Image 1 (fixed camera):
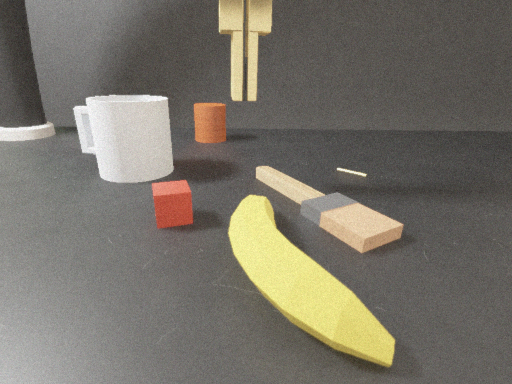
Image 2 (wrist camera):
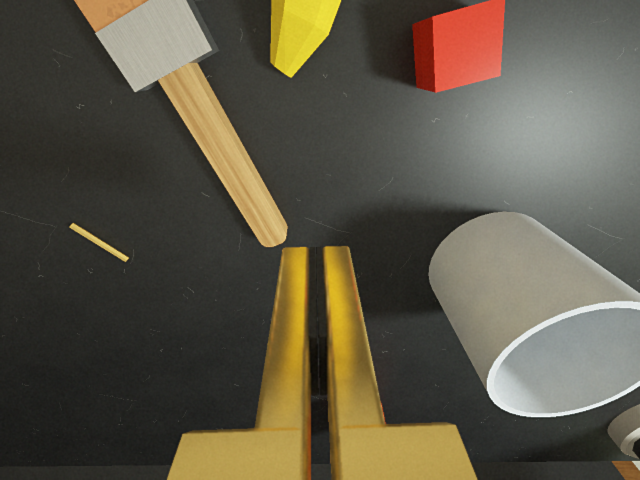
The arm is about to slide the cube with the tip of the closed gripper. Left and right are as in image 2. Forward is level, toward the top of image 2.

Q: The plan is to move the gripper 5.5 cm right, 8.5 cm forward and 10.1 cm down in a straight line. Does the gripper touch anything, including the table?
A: Yes.
